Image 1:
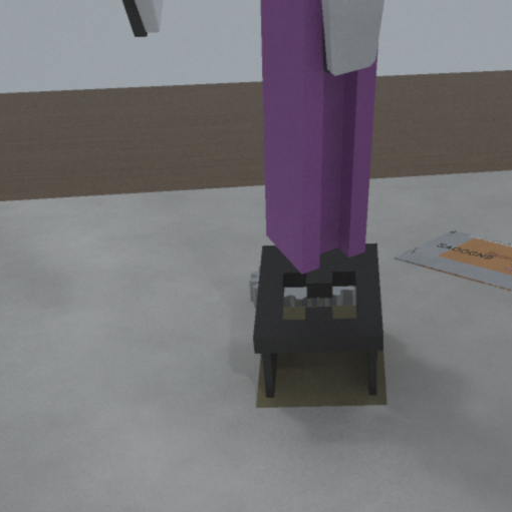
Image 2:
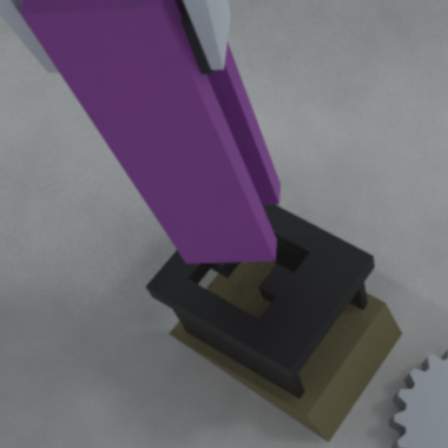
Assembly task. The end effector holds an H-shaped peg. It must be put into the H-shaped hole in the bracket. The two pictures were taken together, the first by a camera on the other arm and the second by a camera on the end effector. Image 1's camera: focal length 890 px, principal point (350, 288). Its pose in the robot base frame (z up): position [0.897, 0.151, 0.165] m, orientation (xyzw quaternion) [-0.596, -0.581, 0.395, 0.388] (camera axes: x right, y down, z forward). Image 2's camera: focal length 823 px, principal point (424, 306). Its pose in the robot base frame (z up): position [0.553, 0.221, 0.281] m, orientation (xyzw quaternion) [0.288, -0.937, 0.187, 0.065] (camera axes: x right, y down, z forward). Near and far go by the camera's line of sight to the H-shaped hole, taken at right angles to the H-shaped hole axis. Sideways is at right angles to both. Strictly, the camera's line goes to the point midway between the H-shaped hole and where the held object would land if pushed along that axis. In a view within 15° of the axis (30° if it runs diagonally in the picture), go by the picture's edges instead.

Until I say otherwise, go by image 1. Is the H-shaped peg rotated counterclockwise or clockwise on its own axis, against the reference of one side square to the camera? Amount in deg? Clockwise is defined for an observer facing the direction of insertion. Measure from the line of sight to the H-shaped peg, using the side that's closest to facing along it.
31 degrees counterclockwise
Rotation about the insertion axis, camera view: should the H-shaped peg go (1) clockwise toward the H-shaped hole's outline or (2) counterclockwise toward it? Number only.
1
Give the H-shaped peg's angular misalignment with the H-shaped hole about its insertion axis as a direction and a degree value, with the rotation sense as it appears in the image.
anticlockwise 32 deg
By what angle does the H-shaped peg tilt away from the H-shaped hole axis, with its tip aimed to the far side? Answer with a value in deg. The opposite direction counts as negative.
1
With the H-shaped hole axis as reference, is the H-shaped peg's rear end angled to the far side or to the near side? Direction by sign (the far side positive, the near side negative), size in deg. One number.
-1
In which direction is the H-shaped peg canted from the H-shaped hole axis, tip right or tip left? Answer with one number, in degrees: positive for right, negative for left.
-3
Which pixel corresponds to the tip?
(315, 243)
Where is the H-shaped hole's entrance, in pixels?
(319, 294)
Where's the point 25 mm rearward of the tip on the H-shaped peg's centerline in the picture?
(316, 182)
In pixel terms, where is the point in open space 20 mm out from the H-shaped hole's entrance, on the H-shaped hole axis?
(316, 250)
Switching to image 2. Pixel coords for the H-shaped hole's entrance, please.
(249, 265)
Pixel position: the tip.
(234, 223)
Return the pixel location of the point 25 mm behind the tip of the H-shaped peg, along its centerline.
(209, 173)
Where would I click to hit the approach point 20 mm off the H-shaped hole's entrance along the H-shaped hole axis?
(235, 230)
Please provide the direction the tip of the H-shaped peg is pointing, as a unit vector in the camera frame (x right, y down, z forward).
[0.05, 0.42, 0.91]
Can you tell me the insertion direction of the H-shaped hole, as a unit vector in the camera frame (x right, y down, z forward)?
[0.01, 0.46, 0.89]
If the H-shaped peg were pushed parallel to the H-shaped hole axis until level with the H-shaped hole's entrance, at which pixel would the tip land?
(250, 264)
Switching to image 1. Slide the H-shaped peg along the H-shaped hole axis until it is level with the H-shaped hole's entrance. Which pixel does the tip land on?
(317, 294)
